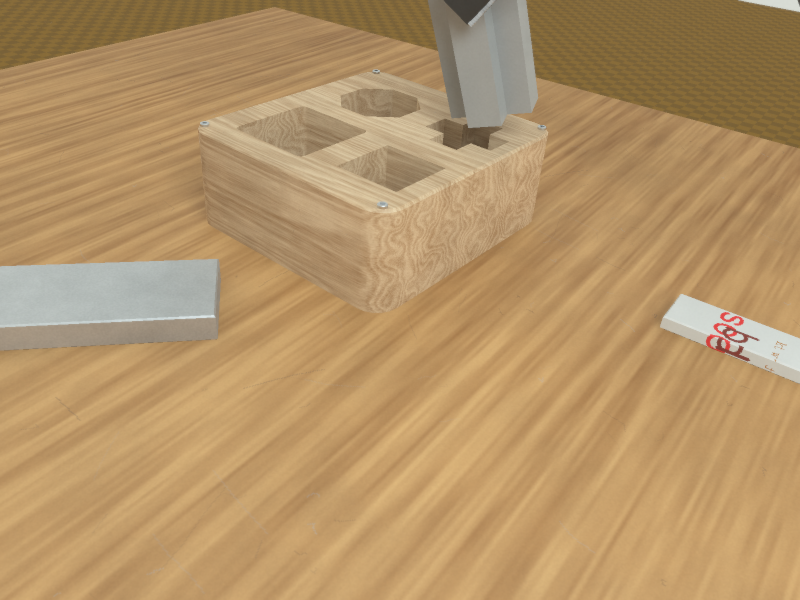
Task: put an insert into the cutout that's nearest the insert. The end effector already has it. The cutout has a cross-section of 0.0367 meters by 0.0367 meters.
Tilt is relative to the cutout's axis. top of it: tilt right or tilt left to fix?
right
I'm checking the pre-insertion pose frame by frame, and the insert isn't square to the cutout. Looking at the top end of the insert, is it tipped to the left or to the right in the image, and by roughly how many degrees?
To the left, about 16°
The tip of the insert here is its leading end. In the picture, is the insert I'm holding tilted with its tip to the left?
No
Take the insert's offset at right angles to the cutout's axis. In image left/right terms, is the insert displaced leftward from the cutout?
No
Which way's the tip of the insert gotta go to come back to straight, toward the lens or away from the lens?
Toward
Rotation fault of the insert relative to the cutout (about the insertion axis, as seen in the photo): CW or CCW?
CCW
